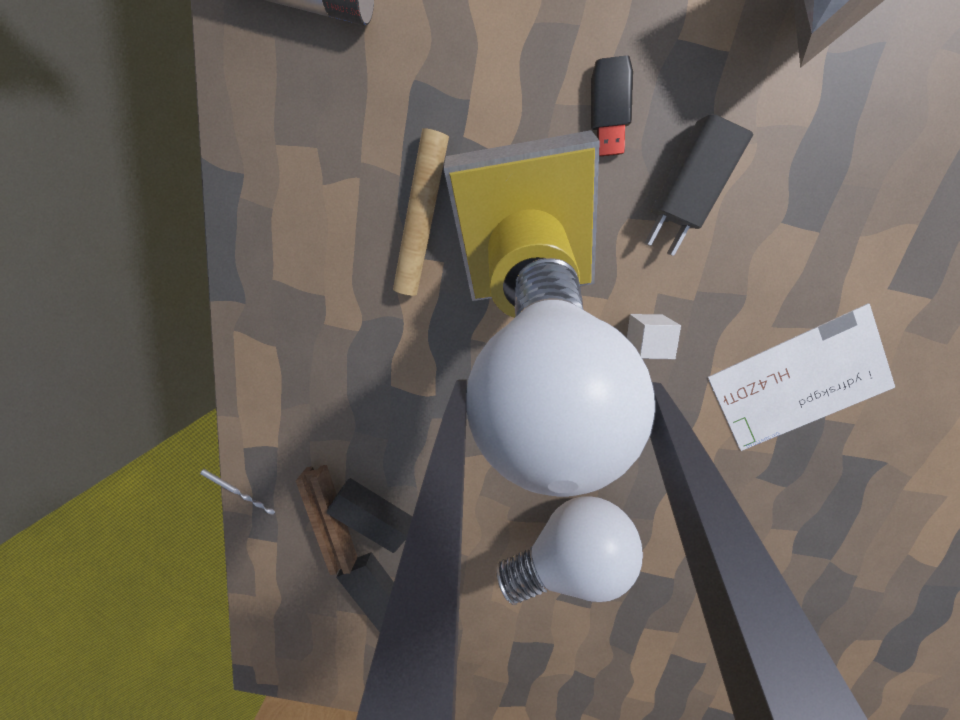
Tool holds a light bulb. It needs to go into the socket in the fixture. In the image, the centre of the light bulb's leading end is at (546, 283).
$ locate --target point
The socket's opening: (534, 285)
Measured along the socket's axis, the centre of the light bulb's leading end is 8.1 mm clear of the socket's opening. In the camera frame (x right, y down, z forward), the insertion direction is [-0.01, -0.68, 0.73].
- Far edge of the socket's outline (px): (540, 310)
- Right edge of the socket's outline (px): (566, 278)
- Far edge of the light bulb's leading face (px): (551, 304)
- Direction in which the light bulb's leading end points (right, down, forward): [0.06, -0.74, 0.67]
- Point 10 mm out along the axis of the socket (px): (537, 298)
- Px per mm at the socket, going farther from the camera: 1.9
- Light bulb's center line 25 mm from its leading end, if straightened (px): (555, 320)
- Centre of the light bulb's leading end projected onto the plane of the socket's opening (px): (544, 272)
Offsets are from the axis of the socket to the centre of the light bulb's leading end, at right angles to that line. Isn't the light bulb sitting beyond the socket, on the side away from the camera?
No
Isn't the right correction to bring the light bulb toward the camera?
No
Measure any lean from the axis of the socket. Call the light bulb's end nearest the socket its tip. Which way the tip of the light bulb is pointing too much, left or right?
It points too much to the right.
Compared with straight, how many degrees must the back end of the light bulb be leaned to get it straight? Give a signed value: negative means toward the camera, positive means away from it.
-4°
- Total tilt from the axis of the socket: 7°
